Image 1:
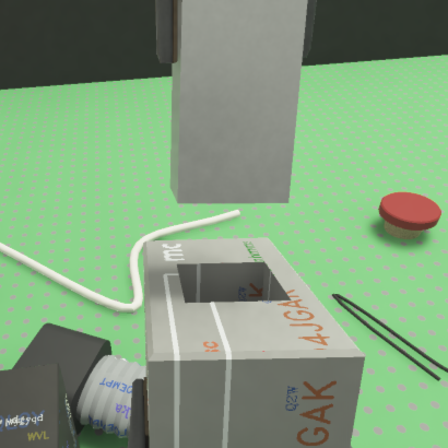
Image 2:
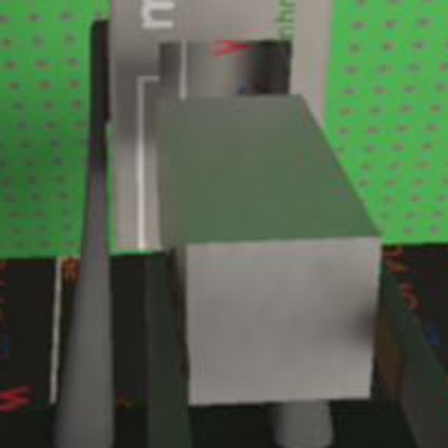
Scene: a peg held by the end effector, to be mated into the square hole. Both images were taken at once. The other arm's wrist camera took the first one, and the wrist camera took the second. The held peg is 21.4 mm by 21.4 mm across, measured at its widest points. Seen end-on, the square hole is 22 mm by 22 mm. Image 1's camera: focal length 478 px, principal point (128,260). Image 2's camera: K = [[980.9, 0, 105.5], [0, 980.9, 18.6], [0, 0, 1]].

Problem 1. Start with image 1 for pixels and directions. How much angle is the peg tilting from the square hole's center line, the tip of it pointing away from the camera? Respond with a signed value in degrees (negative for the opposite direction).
-4

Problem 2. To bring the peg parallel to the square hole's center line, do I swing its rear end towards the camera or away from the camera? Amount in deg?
4 degrees towards

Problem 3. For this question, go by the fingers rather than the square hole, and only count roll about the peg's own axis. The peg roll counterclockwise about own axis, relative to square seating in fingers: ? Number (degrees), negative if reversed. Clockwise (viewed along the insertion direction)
0
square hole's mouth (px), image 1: (228,280)
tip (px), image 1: (223,194)
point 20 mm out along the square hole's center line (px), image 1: (232,194)
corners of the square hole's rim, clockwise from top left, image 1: (176,264), (264,261), (291,300), (184,303)
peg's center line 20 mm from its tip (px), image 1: (228,95)
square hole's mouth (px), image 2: (224,99)
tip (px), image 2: (228,162)
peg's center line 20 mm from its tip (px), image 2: (251,232)
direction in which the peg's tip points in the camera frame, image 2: [-0.04, -0.33, 0.94]
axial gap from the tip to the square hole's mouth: 20.1 mm
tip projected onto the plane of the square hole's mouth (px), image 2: (213,99)
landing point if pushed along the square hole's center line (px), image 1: (219,280)

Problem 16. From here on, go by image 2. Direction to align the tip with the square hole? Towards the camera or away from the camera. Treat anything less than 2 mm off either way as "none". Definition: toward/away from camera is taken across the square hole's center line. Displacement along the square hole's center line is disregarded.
none
